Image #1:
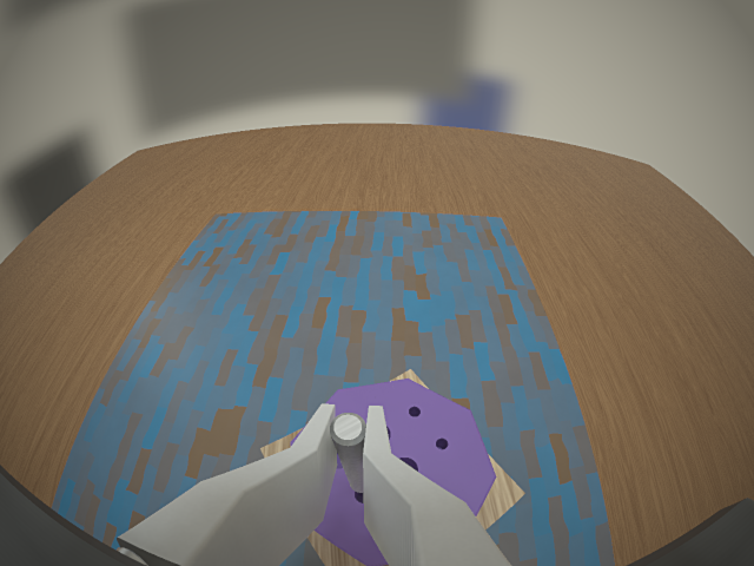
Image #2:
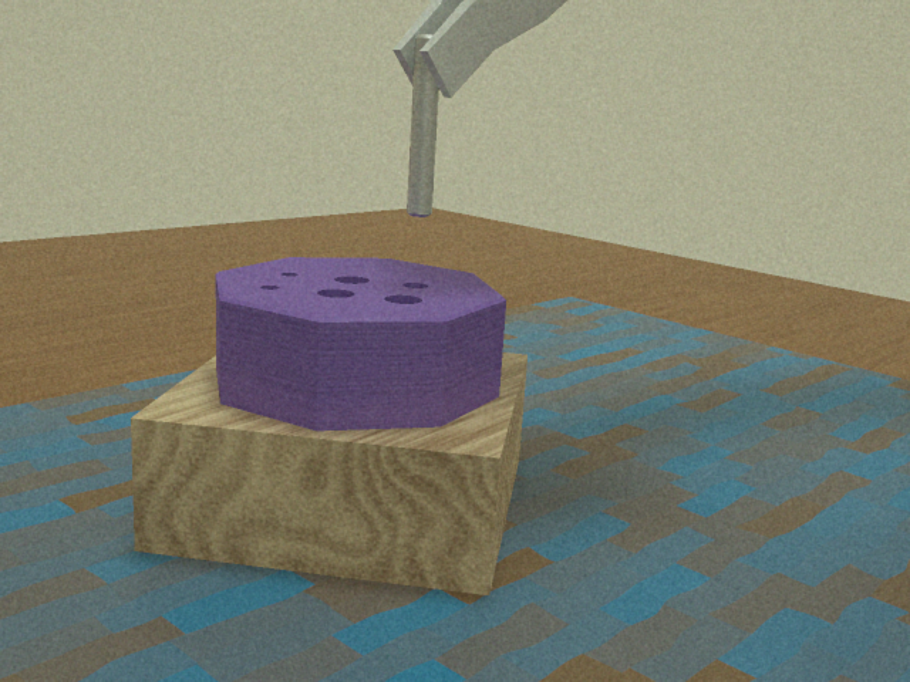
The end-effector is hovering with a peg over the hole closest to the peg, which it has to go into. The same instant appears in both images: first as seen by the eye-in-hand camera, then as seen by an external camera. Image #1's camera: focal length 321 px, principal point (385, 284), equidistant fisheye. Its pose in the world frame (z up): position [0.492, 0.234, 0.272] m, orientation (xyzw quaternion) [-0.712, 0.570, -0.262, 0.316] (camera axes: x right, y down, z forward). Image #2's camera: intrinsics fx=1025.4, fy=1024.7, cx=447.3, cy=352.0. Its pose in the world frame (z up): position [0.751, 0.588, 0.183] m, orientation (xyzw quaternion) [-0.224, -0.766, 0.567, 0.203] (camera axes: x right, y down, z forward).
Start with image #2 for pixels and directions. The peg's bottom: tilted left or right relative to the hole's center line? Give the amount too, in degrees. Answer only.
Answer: 0.2° left
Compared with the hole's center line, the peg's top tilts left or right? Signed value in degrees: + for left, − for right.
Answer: -0.2
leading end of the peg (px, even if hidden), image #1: (361, 482)
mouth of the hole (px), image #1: (364, 494)
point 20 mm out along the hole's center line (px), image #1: (362, 486)
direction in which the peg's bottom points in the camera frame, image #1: [-0.01, 0.74, 0.67]
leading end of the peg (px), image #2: (419, 215)
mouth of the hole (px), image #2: (415, 285)
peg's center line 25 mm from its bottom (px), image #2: (422, 151)
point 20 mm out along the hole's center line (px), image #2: (417, 236)
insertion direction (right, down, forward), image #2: [-0.06, 0.96, 0.27]
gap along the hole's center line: 28.4 mm
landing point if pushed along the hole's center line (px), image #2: (415, 285)
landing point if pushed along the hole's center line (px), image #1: (363, 494)
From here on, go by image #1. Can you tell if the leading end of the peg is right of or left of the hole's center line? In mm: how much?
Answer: 0.2 mm left
